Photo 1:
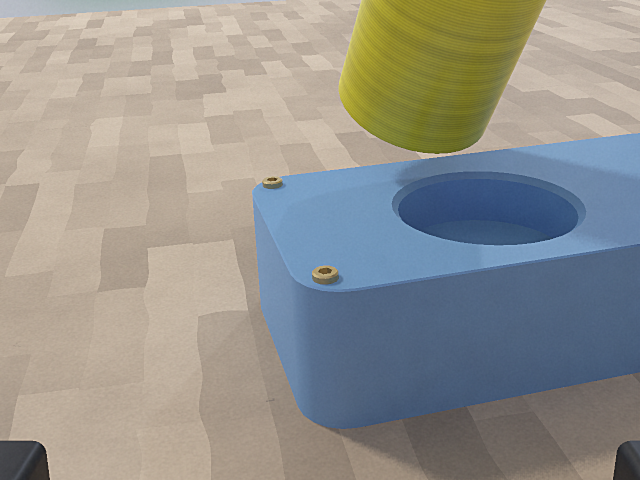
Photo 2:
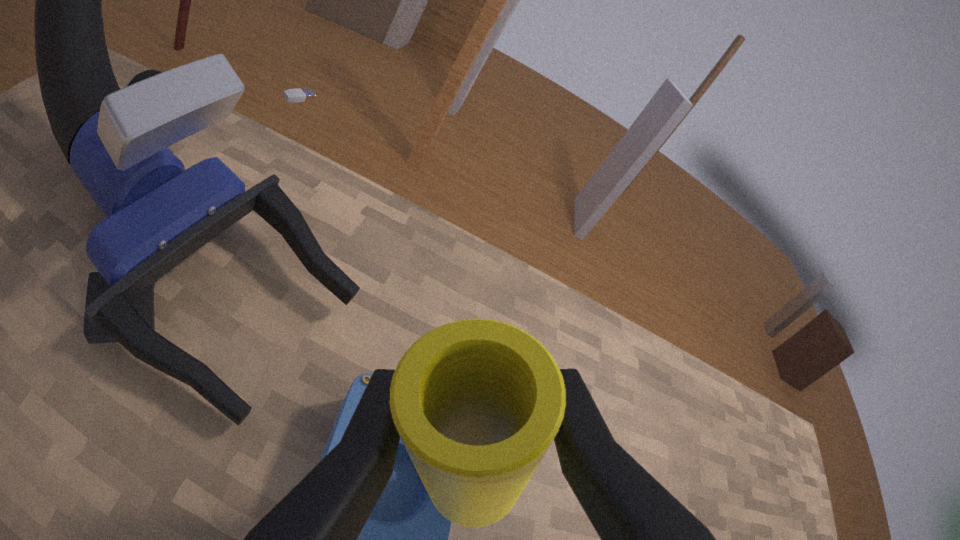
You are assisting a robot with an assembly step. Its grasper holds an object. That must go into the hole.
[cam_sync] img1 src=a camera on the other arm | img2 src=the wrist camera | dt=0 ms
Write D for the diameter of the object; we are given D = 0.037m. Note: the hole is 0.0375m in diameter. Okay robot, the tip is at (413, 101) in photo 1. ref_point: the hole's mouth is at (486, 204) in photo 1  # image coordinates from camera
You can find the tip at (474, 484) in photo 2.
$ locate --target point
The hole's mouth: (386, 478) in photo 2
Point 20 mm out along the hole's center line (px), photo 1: (492, 112)
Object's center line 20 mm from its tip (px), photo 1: (439, 30)
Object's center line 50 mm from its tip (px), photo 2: (475, 453)
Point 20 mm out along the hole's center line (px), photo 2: (401, 467)
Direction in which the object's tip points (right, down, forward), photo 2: [0.00, 0.66, 0.75]
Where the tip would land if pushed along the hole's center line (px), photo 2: (459, 492)
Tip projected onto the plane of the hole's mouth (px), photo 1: (412, 158)

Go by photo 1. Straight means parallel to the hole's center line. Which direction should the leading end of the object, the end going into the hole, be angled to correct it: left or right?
right

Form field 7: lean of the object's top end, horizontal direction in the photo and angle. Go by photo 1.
Right, 17°

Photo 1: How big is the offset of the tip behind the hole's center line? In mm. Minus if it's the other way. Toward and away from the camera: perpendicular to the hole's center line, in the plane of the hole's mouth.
28.2

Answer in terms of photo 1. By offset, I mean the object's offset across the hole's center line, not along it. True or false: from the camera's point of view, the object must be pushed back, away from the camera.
False

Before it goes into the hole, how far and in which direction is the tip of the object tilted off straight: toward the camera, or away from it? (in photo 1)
20° away from the camera

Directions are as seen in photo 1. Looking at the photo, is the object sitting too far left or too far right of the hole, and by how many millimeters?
Too far left, 17.2 mm

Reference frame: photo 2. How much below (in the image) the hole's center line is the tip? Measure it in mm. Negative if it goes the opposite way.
1.1

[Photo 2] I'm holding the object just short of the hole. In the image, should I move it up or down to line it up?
up
